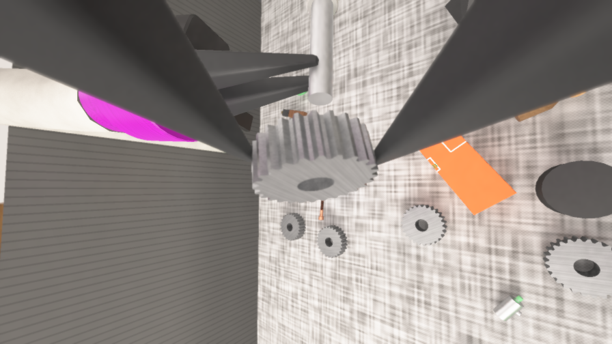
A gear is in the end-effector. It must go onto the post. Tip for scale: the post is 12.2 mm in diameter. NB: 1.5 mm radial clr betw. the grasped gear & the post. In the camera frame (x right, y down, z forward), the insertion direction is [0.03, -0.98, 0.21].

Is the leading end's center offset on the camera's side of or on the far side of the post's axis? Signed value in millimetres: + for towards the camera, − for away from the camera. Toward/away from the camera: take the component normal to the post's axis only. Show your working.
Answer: Leading end at [310, 147], post at [320, 99]
Gap along the axis ≈ 28.9 mm
Pushed straight on, it lands at [312, 88]
Its miss has a component of 10.5 px towards the camera
Scale that way ≈ 1.17 px/mm
Offset = 10.5 / 1.17 = 9.0 mm
Answer: 9.0
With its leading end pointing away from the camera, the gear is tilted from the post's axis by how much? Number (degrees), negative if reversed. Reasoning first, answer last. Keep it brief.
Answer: If it were straight, the gear would be seen about 70° from end-on
It's seen about 61° from end-on
Its tail end leans 70 - 61 = 9° towards the camera, so its leading end points away from the camera
Answer: 9
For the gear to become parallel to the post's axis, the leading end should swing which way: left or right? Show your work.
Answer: Leading end at [310, 147]
10 mm back along its center line: [313, 168]
If it were straight, that would be at [309, 170]
The difference has a component of 3.7 px right
At about 2.36 px/mm, that's 3.7 / 2.36 = 1.6 mm
Its tail end leans asin(1.6 / 10) = 9° that way, so its leading end points left
Answer: right
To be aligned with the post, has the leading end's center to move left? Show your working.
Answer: Leading end at [310, 147], post at [320, 99]
Gap along the axis ≈ 28.9 mm
Pushed straight on, it lands at [312, 88]
Its miss has a component of 8.4 px left
Scale that way ≈ 2.07 px/mm
Offset = 8.4 / 2.07 = 4.1 mm
Answer: no
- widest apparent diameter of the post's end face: 24 px
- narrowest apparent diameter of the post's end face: 13 px
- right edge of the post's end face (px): [332, 99]
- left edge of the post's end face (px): [308, 99]
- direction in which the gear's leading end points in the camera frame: [-0.12, -0.92, 0.38]
